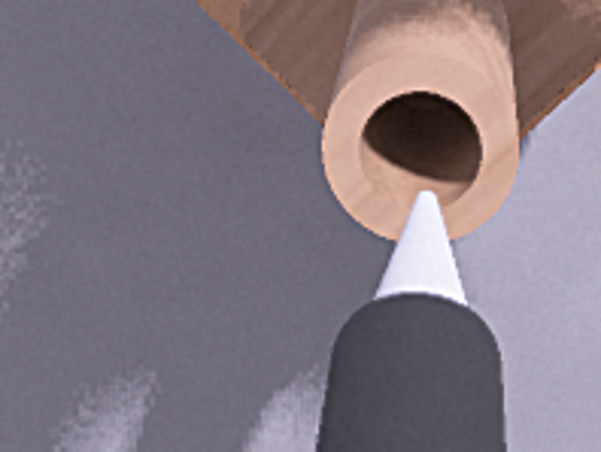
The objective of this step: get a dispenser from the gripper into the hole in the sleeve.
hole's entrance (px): (420, 152)
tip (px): (426, 200)
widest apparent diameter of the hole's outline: 124 px
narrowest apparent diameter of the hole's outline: 119 px
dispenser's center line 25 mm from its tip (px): (420, 292)
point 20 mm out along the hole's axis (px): (415, 214)
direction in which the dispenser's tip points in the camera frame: [0.01, -0.56, 0.83]
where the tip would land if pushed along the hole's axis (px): (428, 167)
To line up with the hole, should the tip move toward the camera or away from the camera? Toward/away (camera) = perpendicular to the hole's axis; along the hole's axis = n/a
toward
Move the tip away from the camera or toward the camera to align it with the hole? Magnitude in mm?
1.8 mm toward
